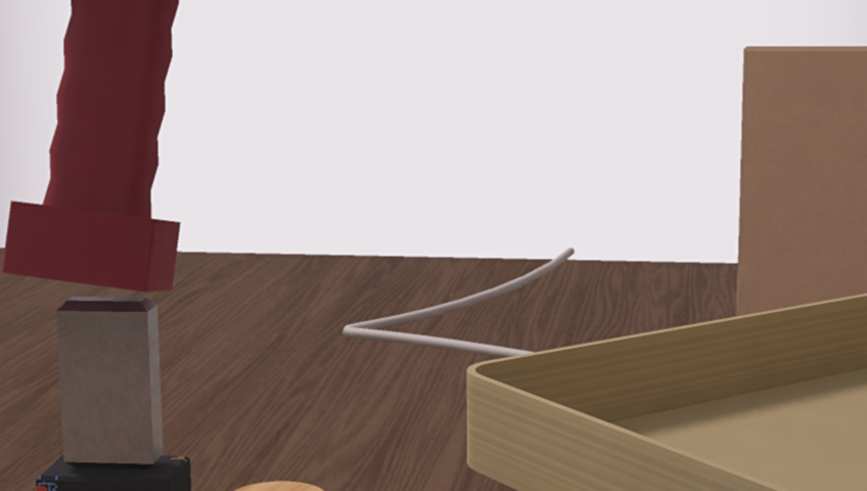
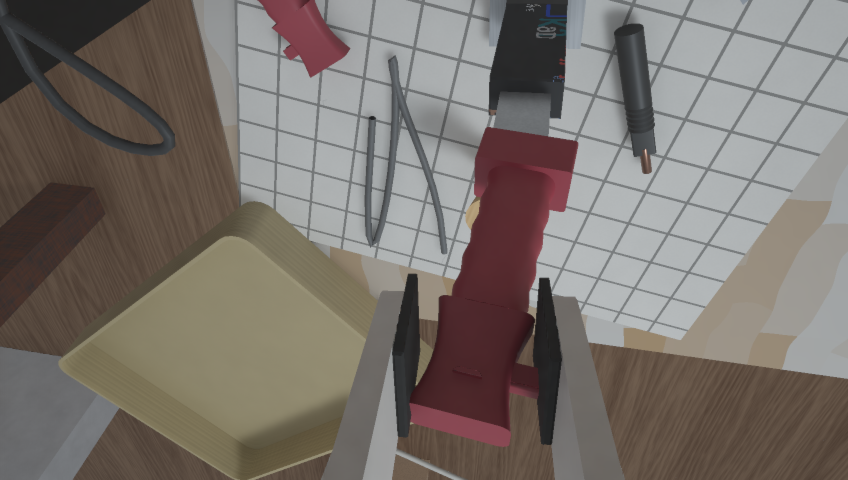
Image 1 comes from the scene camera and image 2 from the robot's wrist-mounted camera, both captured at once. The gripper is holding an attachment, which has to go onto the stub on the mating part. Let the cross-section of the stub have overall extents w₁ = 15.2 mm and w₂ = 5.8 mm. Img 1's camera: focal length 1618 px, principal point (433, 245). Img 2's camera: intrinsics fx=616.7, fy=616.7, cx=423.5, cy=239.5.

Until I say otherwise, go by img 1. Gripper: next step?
Swing the attachment's back end 10° to the left and 9° toward the viewer, pivoting on its leading end. Roll it 3° anticlockwise, as seen from its back end. Shift the attachment 3 mm to the right and 1 mm toward the viewer. Then push it straight on.
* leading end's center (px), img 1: (88, 282)
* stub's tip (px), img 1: (106, 298)
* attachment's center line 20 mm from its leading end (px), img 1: (103, 160)
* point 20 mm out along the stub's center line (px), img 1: (101, 177)
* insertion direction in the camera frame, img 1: [0.01, 0.98, 0.18]
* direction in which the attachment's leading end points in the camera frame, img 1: [-0.13, 0.99, 0.00]
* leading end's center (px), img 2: (529, 154)
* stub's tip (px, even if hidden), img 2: (519, 148)
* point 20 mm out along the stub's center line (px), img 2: (513, 191)
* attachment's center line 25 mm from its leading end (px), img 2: (510, 224)
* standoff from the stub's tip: 3 mm
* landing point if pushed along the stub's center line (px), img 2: (529, 148)
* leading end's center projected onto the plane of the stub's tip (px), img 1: (89, 298)
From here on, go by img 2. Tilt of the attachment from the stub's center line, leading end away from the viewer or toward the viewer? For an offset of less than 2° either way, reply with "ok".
toward
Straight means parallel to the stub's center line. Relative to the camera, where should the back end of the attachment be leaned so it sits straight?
Toward the camera
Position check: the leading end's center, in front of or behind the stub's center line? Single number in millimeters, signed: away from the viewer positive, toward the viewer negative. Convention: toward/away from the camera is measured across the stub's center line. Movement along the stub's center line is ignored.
0
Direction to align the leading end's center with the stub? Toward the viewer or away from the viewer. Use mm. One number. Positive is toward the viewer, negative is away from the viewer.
0
